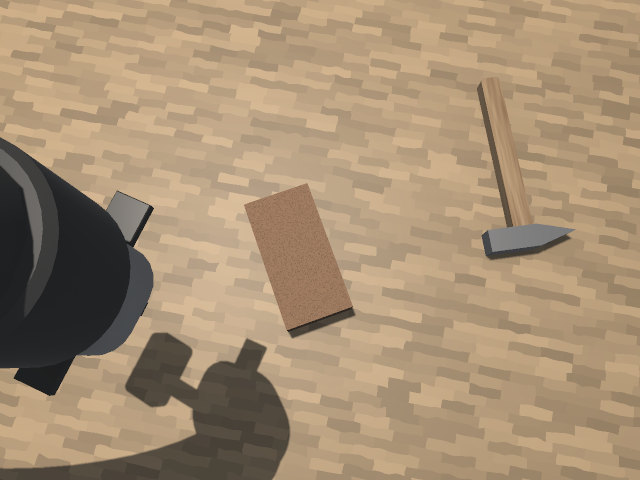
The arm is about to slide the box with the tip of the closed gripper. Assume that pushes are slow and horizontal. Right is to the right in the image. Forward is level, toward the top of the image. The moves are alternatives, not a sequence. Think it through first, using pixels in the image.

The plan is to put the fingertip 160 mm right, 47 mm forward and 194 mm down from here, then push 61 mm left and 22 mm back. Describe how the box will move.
Center of mass: (297, 257)
Path: (376, 273) to (311, 297)
Looking along the push, its line passes 39 mm left of the center of mass.
Pushing on the left turns it clockwise.
Answer: It slides, and turns clockwise by about 25° (seen from above).

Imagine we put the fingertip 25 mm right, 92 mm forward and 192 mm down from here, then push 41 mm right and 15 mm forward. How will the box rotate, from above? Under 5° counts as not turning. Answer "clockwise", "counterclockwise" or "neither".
Center of mass: (297, 257)
Path: (233, 227) to (277, 212)
Looking along the push, its line passes 48 mm left of the center of mass.
Pushing on the left turns it clockwise.
Answer: clockwise
